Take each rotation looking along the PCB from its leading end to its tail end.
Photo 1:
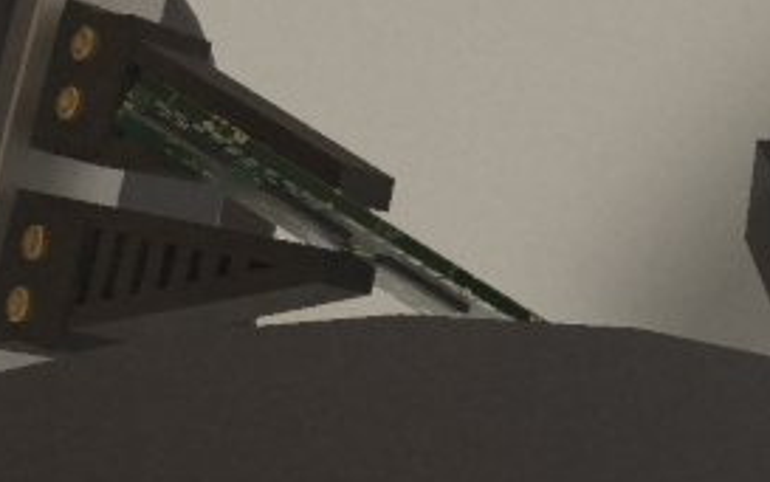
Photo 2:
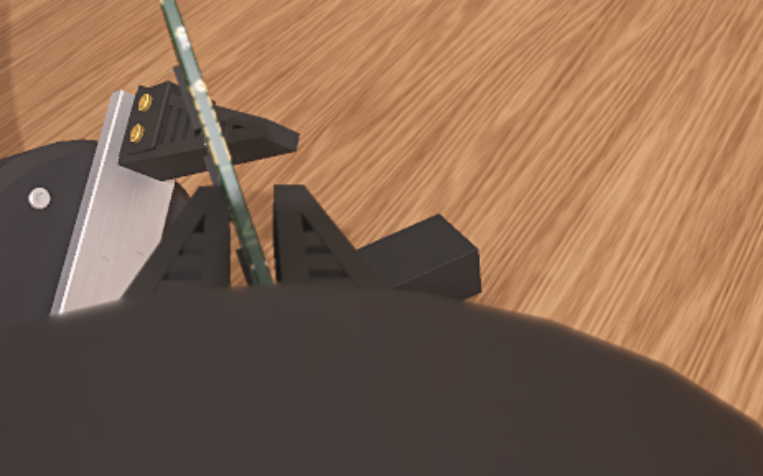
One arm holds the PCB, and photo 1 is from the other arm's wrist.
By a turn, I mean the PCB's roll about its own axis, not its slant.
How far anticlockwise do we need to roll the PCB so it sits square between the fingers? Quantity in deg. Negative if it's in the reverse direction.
18.5

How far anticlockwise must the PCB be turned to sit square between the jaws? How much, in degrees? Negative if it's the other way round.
18.5
